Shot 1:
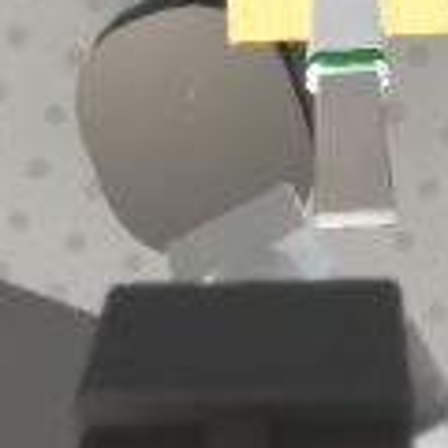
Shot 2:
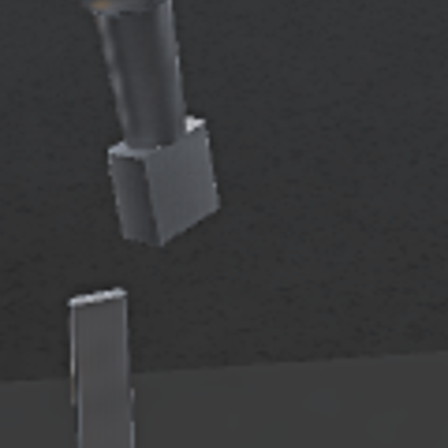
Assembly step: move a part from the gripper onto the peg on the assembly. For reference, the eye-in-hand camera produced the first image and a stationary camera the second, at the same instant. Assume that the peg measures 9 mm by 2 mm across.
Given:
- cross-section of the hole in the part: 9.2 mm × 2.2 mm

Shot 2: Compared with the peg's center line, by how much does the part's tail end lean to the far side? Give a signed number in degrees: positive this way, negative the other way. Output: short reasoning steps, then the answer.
If it were straight, the part would be seen about 71° from end-on
It's seen about 66° from end-on
Its tail end leans 71 - 66 = 5° to the near side, so its leading end points to the far side
So: -5
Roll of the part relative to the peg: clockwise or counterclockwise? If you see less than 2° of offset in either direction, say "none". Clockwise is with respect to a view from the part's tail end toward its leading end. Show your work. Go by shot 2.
Across its leading end, its midline runs from x=153, y=220 to x=190, y=228
Matched to the peg, that would run from x=161, y=216 to x=182, y=232
So it's rolled about 24° counterclockwise
So: counterclockwise
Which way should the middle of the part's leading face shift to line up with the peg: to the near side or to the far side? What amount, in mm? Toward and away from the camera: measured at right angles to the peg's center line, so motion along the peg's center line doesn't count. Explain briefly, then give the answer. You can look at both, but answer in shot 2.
Shot 2: leading end at x=171, y=224, peg at x=96, y=295
Shot 1: leading end at x=242, y=241, peg at x=355, y=222
Let g be the gap along the axis, d the offset away from shot 2's camera, and s the offset to the right in shot 2
s ≈ 11.5 mm
In shot 2 it looks 9.6 mm out along the axis: 0.94 g + 0.34 d = 9.6
In shot 1 it looks 1.4 mm out along the axis: 0.39 g + 0.84 d - 0.37 s = 1.4
Solving: g = 9.3 mm, d = 2.4 mm
So: near side, 2.4 mm
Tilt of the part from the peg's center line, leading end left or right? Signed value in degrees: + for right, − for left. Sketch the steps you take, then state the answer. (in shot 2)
Leading end at x=171, y=224
30 mm back along its center line: x=137, y=33
If it were straight, that would be at x=160, y=24
The difference has a component of 23.9 px left
At about 7.05 px/mm, that's 23.9 / 7.05 = 3.4 mm
Its tail end leans asin(3.4 / 30) = 7° that way, so its leading end points right
So: 7
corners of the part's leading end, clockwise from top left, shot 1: x=164, y=244, x=288, y=179, x=320, y=237, x=197, y=301
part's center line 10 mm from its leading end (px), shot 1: x=252, y=277
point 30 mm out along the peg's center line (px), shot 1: x=361, y=351
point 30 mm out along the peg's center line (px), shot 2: x=83, y=96
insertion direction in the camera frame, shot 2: [0.08, 0.98, 0.20]
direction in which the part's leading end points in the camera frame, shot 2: [0.20, 0.94, 0.28]
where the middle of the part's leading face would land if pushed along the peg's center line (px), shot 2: x=175, y=285
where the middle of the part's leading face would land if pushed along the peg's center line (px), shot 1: x=246, y=206
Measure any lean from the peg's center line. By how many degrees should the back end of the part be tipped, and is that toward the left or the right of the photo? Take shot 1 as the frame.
8°, toward the left.
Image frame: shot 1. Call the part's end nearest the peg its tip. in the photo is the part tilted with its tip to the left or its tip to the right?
left
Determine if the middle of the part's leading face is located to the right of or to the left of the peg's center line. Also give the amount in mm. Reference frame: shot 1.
left, 11.7 mm
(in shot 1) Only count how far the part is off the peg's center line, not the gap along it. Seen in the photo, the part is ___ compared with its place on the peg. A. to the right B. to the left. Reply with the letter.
B
